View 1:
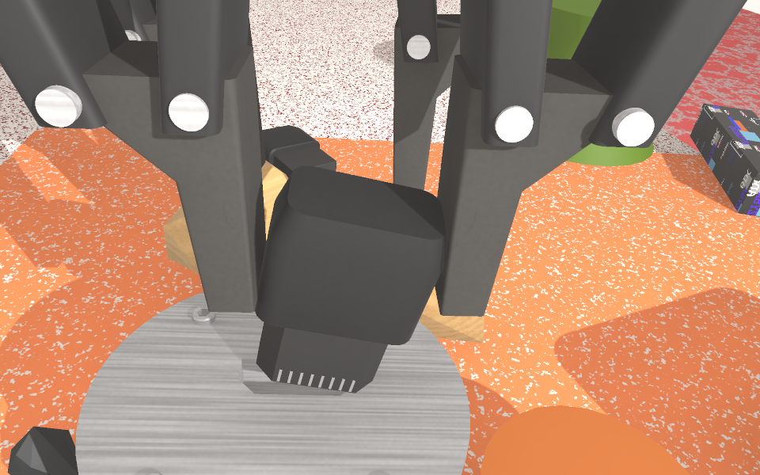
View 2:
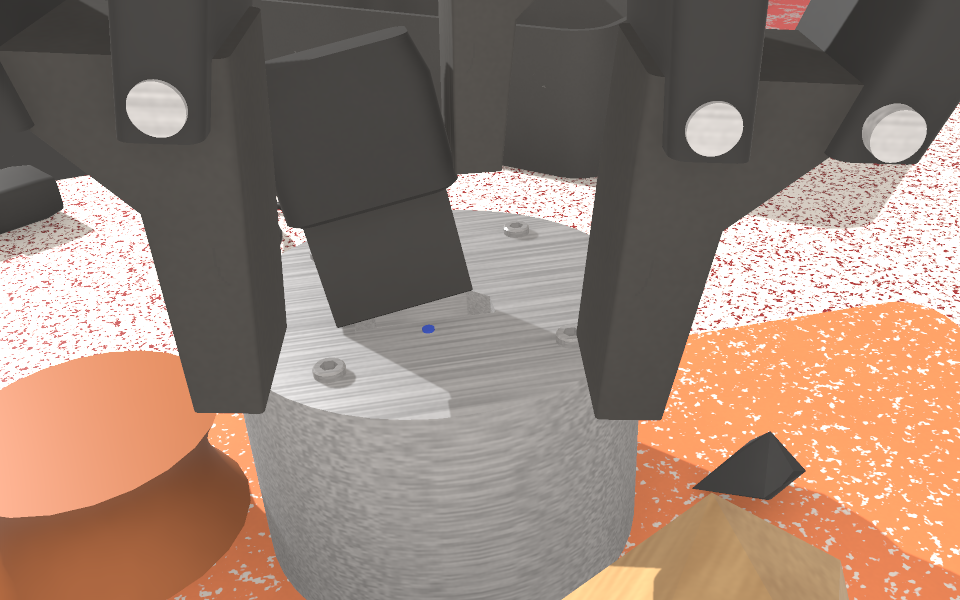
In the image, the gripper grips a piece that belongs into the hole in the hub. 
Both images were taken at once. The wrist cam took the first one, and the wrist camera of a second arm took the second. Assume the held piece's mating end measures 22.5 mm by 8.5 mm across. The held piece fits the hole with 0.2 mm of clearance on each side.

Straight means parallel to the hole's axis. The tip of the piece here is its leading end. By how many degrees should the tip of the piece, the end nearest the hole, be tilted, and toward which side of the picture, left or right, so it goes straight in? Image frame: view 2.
10° to the left
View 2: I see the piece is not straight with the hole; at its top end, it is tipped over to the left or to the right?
It is tipped to the left.
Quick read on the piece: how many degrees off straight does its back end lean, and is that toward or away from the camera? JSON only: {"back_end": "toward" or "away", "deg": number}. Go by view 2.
{"back_end": "away", "deg": 6}
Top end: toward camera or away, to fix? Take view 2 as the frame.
toward
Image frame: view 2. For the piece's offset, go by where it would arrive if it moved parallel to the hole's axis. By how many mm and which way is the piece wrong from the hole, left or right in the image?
3.0 mm left
